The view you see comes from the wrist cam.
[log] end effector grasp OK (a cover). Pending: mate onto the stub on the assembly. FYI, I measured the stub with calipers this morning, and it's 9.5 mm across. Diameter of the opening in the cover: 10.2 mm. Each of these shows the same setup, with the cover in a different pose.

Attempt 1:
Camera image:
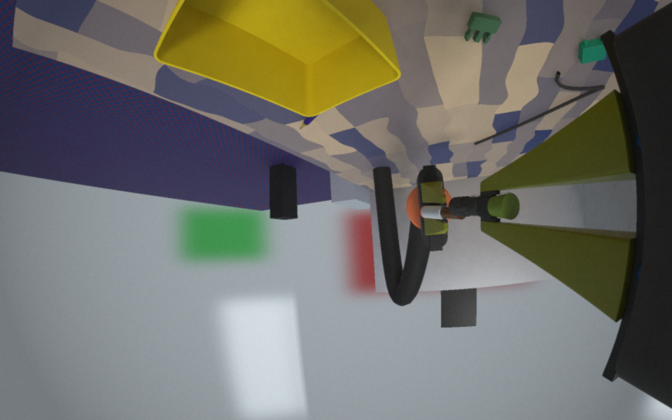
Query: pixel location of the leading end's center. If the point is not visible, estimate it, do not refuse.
(456, 206)
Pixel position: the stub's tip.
(461, 213)
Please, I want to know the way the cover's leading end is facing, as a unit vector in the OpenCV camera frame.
[-0.06, -0.01, 1.00]
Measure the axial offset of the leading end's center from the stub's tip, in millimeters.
1.8 mm

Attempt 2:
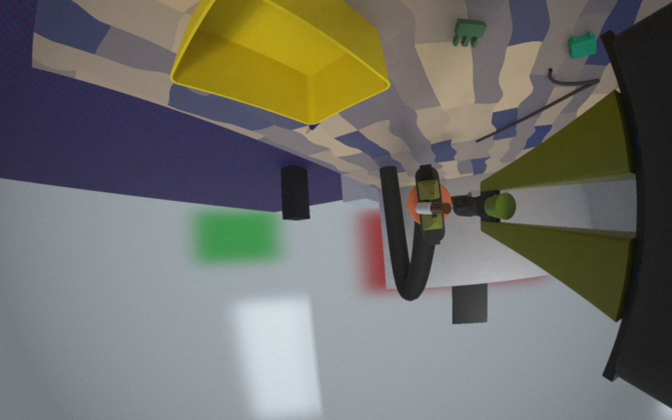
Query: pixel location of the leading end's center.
(460, 206)
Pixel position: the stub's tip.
(446, 208)
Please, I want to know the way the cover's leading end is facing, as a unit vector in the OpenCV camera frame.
[0.06, -0.01, 1.00]
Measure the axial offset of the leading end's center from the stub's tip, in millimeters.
24.6 mm

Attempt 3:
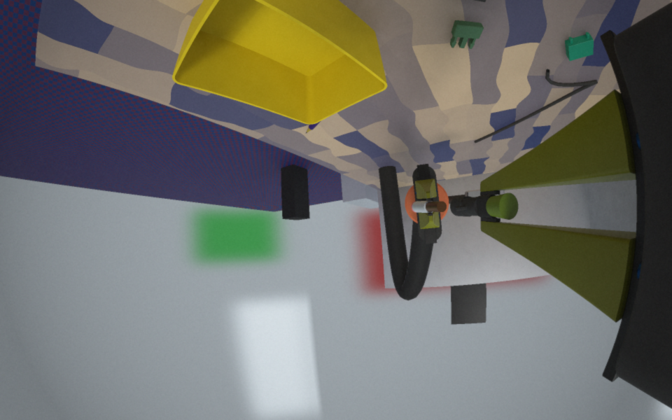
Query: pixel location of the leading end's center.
(458, 206)
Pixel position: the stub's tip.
(441, 206)
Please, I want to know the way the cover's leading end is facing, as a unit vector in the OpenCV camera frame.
[-0.01, -0.01, 1.00]
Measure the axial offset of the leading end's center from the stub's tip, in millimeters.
29.9 mm

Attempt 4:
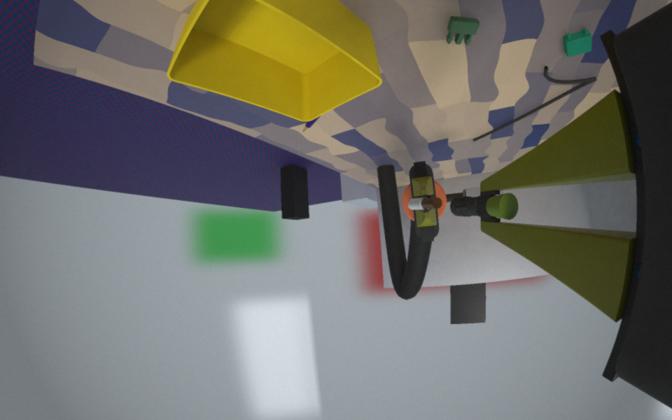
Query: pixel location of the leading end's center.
(458, 206)
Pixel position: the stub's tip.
(437, 202)
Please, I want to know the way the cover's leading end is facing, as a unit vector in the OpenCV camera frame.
[-0.01, -0.01, 1.00]
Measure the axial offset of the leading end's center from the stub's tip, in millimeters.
27.7 mm

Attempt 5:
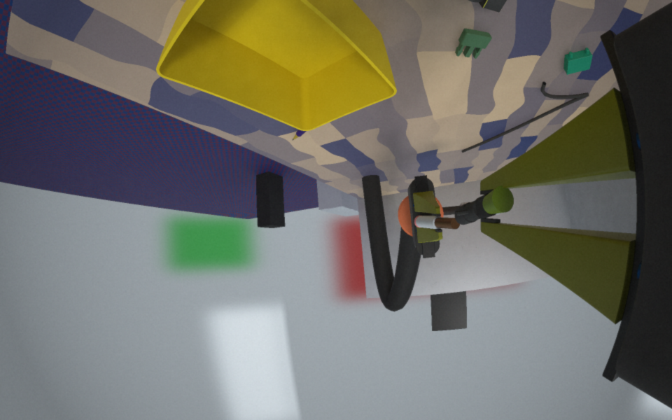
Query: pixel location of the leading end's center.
(462, 215)
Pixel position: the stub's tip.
(455, 223)
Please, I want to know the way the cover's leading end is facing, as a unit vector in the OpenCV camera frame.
[0.12, 0.16, 0.98]
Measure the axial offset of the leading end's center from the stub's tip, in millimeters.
16.3 mm
